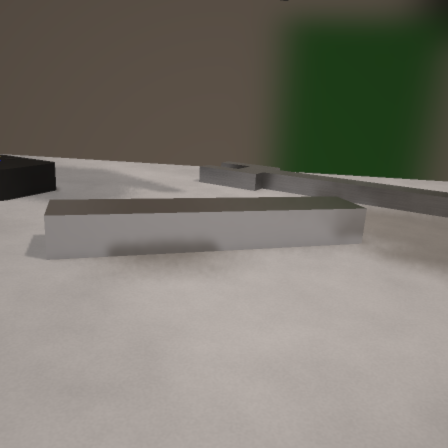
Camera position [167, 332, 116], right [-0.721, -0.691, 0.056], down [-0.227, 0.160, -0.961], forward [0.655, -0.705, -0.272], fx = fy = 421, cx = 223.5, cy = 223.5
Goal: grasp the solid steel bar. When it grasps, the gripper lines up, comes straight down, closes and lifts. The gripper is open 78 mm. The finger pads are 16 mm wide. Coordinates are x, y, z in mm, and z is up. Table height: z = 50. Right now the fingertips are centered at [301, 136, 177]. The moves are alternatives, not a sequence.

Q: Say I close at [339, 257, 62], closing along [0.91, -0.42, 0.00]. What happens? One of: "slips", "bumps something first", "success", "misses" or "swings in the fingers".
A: swings in the fingers

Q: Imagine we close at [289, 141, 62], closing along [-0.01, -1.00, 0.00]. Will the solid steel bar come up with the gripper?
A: No

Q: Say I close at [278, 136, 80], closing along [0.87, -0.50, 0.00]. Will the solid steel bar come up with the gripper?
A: No.

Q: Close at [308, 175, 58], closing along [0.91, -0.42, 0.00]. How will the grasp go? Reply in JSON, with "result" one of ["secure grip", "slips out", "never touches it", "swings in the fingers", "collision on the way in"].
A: {"result": "secure grip"}

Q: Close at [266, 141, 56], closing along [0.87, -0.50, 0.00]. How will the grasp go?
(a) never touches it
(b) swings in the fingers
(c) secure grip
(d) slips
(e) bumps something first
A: b

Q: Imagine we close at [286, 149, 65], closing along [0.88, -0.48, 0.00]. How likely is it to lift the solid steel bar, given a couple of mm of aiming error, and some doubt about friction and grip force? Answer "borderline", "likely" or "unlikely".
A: borderline

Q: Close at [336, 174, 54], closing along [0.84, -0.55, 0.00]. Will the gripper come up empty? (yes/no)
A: yes

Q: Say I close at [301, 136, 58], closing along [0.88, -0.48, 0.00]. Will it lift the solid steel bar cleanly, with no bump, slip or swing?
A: No.

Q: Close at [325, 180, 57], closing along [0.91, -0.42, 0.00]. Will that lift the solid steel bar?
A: Yes

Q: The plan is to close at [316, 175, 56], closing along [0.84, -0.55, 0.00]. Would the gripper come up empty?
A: No.

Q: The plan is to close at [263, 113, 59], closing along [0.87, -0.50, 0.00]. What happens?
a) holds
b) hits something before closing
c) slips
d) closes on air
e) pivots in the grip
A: d
